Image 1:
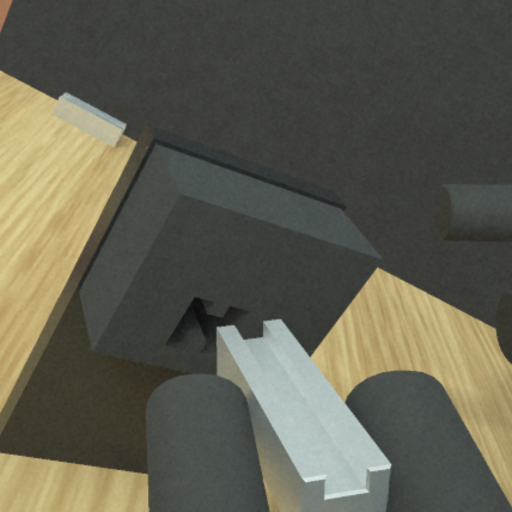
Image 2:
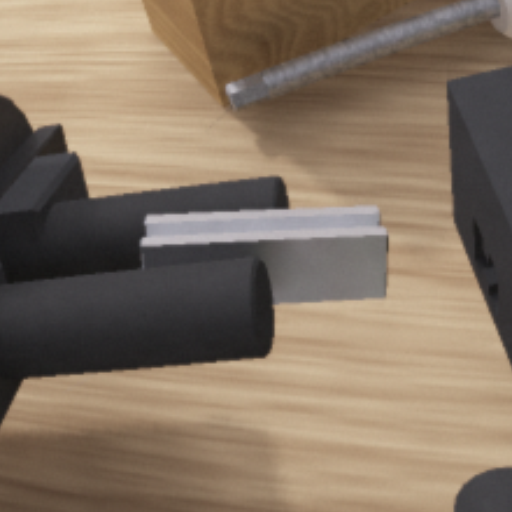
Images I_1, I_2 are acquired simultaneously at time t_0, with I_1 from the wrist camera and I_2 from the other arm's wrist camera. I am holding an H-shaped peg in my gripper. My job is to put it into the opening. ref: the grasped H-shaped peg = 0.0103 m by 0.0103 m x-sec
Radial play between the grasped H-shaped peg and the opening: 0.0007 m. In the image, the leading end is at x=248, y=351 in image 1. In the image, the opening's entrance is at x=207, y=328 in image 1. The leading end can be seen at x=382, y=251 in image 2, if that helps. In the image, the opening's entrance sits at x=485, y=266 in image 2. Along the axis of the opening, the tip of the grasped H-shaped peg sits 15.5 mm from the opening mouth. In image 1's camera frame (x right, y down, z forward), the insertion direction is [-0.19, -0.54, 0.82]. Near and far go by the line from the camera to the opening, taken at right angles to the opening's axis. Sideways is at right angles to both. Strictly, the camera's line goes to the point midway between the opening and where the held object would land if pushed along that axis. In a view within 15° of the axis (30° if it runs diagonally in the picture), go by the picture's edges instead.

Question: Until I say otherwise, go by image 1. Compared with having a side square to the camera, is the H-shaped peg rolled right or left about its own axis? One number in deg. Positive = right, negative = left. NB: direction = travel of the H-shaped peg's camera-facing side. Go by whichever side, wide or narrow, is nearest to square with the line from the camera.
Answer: 27.1
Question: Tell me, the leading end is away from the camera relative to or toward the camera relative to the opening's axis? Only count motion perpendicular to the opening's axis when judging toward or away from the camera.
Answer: Toward
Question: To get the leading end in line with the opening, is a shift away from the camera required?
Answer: Yes
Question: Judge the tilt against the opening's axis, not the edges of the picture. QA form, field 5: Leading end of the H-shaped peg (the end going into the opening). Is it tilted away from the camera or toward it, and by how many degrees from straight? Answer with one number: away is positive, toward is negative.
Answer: 13.2°
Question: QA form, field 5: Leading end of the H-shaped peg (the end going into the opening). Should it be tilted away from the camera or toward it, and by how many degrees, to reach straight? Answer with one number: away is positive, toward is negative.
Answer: -13.2°
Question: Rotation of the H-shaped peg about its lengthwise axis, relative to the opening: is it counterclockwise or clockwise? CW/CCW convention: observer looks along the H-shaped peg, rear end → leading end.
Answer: Counterclockwise
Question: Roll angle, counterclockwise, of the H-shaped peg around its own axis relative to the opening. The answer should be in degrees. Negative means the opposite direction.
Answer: 26.6
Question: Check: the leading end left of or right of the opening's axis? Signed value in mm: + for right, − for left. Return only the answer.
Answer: 4.7
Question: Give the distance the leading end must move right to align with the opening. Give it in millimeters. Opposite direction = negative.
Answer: -4.7
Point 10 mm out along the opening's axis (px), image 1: x=223, y=367
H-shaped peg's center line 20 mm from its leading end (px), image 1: x=295, y=428
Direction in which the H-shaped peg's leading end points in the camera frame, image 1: [-0.15, -0.34, 0.93]
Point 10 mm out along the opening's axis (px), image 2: x=425, y=284
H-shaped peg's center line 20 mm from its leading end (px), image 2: x=247, y=257
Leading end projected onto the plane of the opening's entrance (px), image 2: x=481, y=224
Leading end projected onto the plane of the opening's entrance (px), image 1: x=218, y=290
